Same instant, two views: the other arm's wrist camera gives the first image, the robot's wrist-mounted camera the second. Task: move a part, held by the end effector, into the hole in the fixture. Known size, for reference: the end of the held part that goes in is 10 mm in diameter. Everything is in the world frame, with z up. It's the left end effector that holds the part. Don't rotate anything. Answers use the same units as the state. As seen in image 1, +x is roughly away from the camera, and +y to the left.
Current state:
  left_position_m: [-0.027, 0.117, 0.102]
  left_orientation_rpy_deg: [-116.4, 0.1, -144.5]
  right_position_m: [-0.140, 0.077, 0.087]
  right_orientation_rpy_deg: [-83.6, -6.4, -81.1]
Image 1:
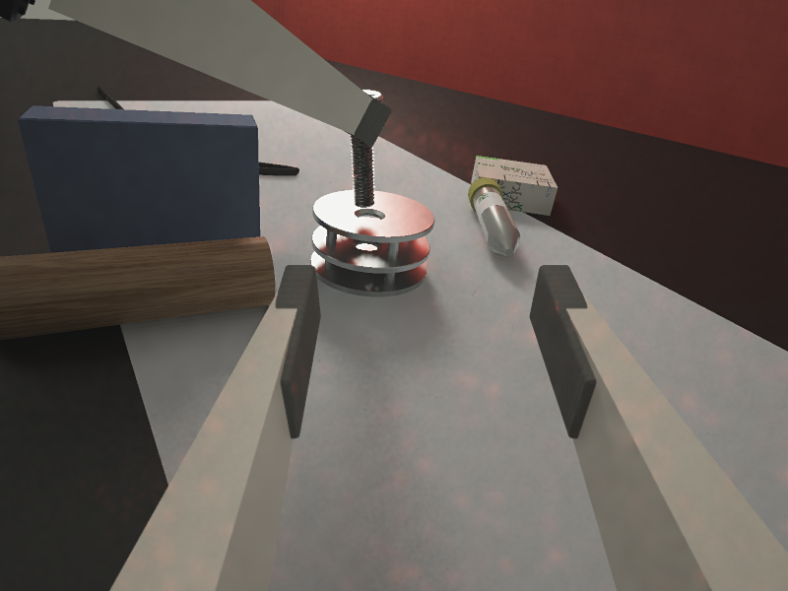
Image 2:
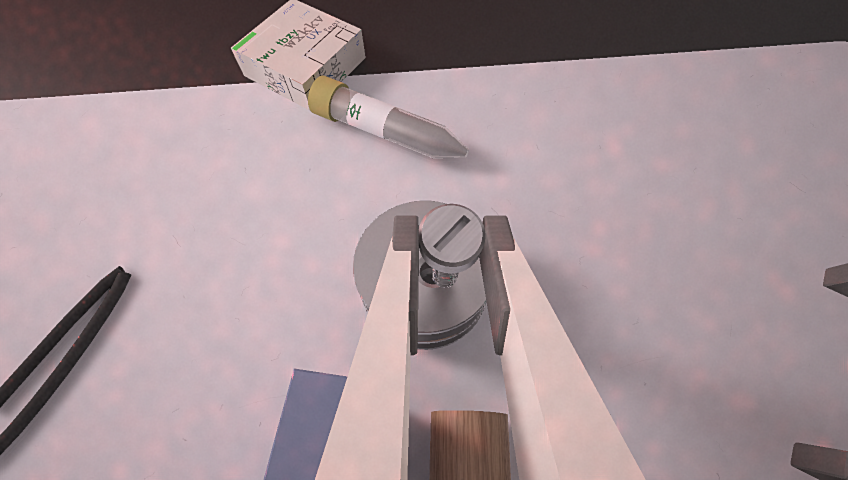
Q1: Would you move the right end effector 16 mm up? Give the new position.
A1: [-0.140, 0.077, 0.103]
